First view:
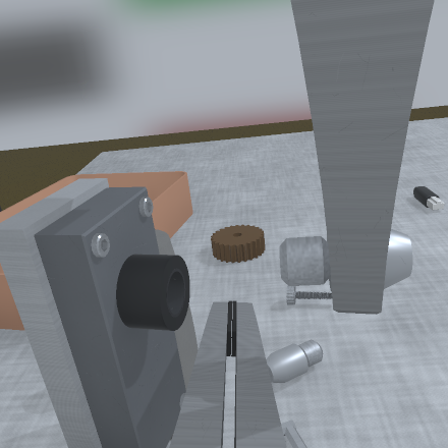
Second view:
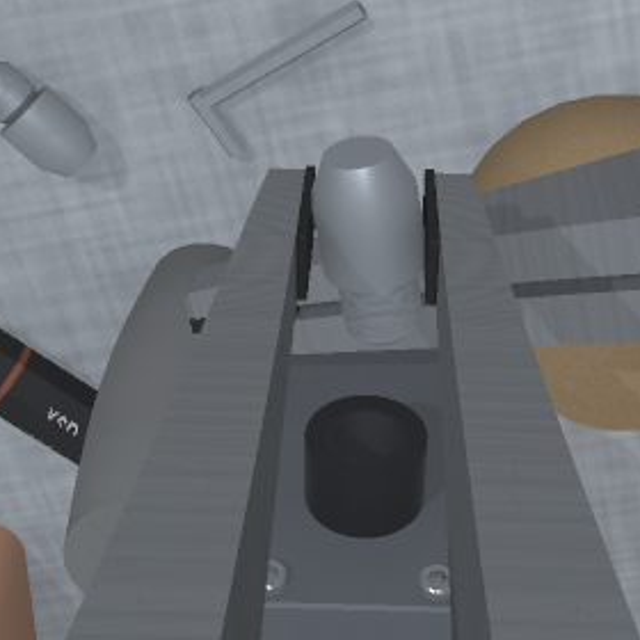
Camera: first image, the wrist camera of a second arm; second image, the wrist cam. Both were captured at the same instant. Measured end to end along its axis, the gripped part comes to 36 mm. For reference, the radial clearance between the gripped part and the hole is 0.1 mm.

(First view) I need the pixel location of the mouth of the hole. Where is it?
(176, 292)

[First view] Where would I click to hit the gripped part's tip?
(280, 262)

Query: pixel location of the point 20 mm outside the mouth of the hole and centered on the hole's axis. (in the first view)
(234, 295)

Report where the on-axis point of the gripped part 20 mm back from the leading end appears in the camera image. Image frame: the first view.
(350, 258)

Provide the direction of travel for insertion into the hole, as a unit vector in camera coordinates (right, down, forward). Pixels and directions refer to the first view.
[-0.96, -0.03, 0.27]

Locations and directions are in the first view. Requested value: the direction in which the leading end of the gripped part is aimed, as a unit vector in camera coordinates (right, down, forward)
[-0.99, 0.05, 0.13]

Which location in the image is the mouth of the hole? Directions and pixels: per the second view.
(366, 435)

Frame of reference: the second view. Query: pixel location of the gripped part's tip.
(385, 328)

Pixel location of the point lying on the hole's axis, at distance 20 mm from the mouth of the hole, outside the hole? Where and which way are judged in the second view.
(368, 354)

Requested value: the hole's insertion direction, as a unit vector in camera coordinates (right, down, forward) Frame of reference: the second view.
[-0.03, 0.91, 0.41]

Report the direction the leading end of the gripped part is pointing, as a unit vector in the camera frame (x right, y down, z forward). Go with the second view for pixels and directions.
[0.13, 0.90, 0.41]

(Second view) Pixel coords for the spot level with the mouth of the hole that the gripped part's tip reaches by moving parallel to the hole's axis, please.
(379, 484)

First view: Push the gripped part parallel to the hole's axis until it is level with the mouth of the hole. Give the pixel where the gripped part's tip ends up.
(166, 259)

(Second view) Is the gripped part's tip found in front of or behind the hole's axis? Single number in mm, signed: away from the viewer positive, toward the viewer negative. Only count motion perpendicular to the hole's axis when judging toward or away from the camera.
-13.5

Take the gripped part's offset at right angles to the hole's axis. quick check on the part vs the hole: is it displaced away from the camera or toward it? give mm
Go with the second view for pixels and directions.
toward the camera, 13.5 mm

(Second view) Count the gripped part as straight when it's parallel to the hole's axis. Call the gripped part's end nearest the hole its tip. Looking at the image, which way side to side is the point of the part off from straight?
Right

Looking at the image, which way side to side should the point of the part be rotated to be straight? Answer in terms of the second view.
Left

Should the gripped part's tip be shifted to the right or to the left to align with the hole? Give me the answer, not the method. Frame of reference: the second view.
Left

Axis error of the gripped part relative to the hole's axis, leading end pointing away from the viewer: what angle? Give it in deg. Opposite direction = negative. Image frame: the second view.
0.5

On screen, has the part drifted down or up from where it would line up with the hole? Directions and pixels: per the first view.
Up

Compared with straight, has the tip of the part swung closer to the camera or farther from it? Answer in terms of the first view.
closer

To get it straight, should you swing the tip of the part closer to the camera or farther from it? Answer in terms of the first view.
farther
